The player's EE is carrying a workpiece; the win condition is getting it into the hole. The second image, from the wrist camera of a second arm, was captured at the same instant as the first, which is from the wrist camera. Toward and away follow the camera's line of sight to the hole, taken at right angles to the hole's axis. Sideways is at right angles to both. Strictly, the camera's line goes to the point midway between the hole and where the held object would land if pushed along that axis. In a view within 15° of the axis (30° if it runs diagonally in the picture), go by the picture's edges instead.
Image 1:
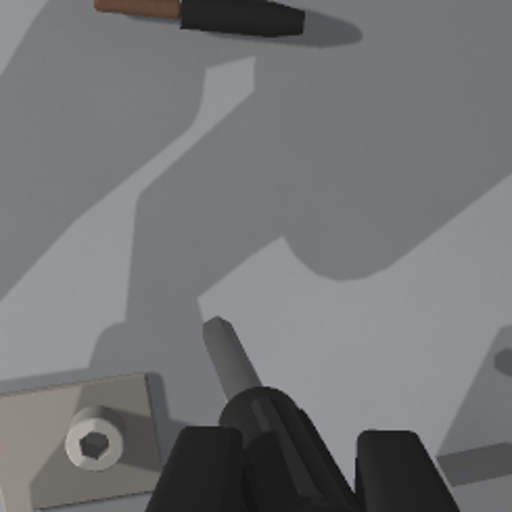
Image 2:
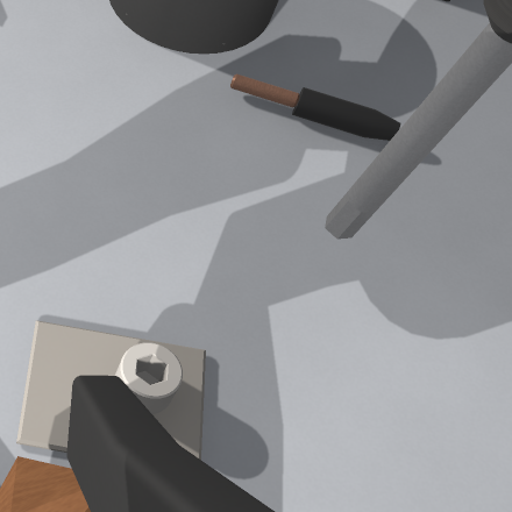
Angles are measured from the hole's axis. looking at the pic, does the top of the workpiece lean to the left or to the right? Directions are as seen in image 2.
right
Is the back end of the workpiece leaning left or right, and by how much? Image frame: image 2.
Right, 5°
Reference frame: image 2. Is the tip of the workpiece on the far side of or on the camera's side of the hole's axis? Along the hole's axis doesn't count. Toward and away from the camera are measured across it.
Far side
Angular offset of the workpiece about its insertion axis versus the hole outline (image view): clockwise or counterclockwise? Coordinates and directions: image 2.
clockwise
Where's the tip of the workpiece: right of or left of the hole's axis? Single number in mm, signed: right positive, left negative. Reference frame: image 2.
17.4
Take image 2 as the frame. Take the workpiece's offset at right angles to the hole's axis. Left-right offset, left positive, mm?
-17.4 mm
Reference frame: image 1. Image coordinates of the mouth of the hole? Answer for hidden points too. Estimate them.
[95, 445]
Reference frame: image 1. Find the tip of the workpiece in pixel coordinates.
[216, 330]
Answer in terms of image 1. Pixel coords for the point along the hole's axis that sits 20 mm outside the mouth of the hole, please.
[87, 481]
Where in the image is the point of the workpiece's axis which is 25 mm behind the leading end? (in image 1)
[233, 366]
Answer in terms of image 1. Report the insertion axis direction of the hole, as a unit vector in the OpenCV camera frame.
[-0.13, -0.29, 0.95]
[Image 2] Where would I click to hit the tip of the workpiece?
[338, 228]
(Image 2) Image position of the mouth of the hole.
[152, 369]
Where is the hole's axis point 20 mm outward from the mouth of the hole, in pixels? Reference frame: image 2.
[175, 322]
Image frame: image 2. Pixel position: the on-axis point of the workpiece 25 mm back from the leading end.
[406, 150]
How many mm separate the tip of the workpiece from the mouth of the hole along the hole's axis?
20.4 mm
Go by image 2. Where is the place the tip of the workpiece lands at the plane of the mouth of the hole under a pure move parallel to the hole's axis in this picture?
[301, 281]
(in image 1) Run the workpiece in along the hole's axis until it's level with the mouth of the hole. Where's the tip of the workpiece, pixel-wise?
[214, 304]
